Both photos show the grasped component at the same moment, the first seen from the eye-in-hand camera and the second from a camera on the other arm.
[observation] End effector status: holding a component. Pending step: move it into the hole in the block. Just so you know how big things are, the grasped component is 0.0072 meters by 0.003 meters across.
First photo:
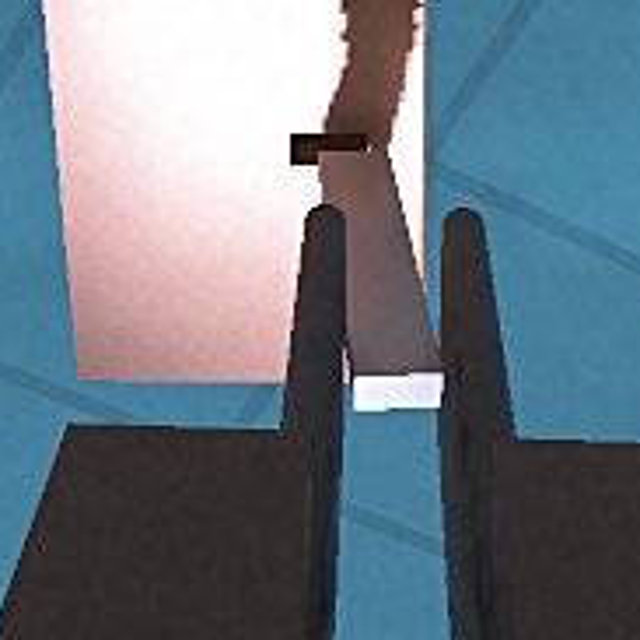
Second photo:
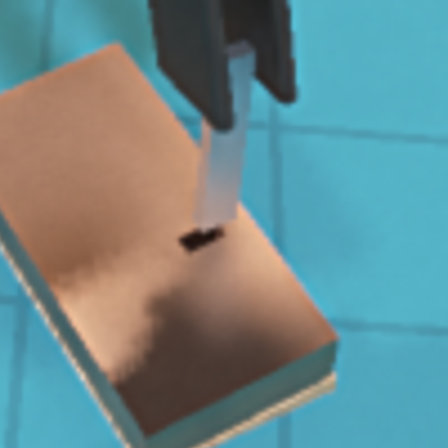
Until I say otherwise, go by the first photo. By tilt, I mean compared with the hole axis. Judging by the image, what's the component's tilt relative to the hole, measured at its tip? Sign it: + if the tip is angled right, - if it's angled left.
-6°

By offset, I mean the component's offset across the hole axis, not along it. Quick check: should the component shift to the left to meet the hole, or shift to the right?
It should shift to the left.

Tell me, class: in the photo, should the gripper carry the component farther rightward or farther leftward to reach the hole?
It should carry it farther leftward.

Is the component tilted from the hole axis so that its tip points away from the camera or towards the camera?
away

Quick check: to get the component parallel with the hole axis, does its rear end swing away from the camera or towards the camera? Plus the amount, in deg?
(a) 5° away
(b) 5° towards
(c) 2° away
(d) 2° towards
a
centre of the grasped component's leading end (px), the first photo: (353, 164)
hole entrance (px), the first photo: (328, 149)
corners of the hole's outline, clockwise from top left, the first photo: (289, 133), (366, 133), (366, 165), (290, 165)
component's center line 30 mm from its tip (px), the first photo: (386, 326)
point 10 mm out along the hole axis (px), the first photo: (325, 203)
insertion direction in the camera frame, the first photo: [0.05, -0.40, 0.92]
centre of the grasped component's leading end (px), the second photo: (214, 220)
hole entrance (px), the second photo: (201, 236)
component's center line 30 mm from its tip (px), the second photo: (227, 96)
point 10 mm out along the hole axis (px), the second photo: (202, 204)
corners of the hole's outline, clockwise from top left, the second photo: (177, 238), (215, 219), (226, 235), (187, 254)
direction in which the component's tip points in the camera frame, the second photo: [0.03, 0.69, 0.73]
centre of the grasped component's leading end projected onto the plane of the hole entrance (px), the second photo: (214, 229)
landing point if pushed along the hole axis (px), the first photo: (354, 148)

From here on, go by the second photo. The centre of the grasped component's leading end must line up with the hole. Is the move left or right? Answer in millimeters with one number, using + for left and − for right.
2.2

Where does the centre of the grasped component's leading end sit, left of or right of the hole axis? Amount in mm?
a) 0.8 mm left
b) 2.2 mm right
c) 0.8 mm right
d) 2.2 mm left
b

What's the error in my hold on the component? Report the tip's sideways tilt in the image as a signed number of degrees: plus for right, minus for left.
-2°

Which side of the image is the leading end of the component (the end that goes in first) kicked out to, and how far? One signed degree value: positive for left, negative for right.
2°
